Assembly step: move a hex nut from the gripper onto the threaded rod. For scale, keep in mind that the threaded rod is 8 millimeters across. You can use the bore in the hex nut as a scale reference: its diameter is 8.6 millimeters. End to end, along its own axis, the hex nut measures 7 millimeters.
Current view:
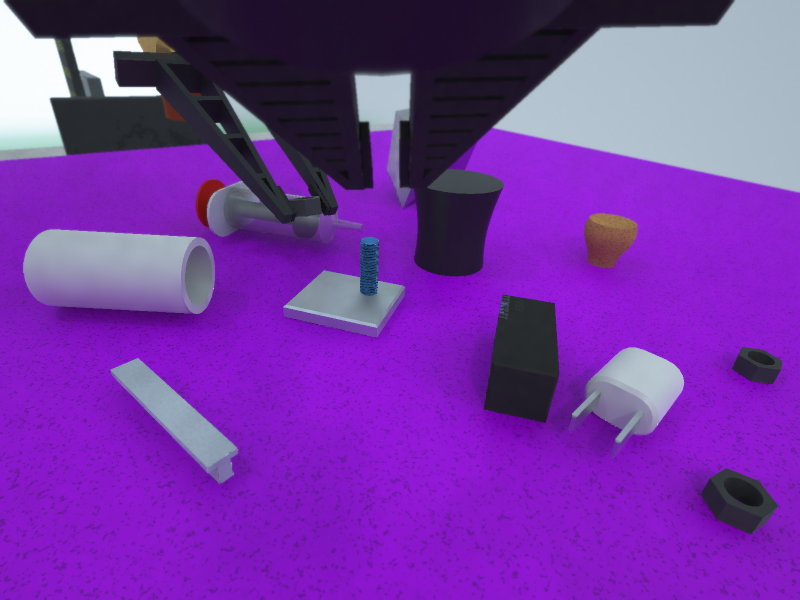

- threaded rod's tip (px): [369, 240]
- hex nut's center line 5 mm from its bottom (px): [304, 202]
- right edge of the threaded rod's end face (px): [378, 240]
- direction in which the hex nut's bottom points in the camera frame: [0.08, 0.94, 0.32]
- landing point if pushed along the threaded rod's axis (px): [307, 225]
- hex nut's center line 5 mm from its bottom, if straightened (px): [306, 203]

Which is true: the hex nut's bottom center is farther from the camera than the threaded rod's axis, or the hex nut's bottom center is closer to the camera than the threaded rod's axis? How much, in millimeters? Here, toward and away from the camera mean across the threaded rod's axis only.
farther, 16.7 mm

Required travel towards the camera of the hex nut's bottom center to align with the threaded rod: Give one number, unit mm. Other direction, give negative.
16.7

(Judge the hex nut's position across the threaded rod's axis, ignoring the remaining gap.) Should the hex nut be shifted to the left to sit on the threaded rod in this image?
No

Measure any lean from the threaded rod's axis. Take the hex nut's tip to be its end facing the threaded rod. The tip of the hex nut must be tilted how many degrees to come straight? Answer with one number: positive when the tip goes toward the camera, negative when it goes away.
-11.9°

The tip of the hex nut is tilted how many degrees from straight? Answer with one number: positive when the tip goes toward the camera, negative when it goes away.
+11.9°
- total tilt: 13.3 deg
